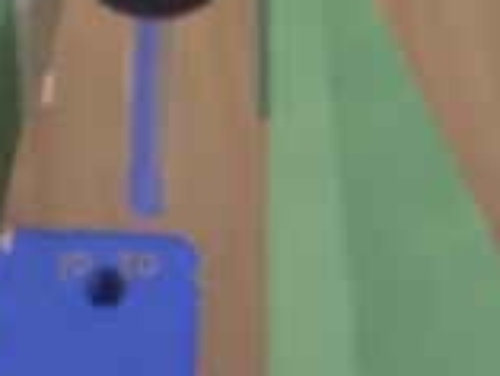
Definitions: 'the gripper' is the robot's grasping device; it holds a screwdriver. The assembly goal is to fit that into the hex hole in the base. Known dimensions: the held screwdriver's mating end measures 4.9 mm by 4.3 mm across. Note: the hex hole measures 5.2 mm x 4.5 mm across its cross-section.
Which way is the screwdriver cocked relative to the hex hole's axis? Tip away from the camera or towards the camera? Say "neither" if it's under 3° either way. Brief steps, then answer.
Tip at [149, 201]
30 mm back along its center line: [153, 47]
If it were straight, that would be at [153, 47]
The difference has a component of 0.0 px towards the camera
At about 8.93 px/mm, that's 0.0 / 8.93 = 0.0 mm
Its top leans asin(0.0 / 30) = 0° that way
Final answer: neither
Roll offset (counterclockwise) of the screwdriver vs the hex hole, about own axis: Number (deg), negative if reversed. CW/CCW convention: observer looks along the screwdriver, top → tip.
15
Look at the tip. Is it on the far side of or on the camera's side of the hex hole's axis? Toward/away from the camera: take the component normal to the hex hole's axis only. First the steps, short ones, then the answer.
Tip at [149, 201], hex hole at [105, 287]
Gap along the axis ≈ 10.2 mm
Pushed straight in, it lands at [147, 244]
Its miss has a component of 41.5 px away from the camera
Scale that way ≈ 8.6 px/mm
Offset = 41.5 / 8.6 = 4.8 mm
Final answer: Far side
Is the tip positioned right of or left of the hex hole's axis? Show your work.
Tip at [149, 201], hex hole at [105, 287]
Gap along the axis ≈ 10.2 mm
Pushed straight in, it lands at [147, 244]
Its miss has a component of 41.8 px right
Scale that way ≈ 8.67 px/mm
Offset = 41.8 / 8.67 = 4.8 mm
Final answer: Right
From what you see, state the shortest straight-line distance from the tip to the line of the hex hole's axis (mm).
6.8
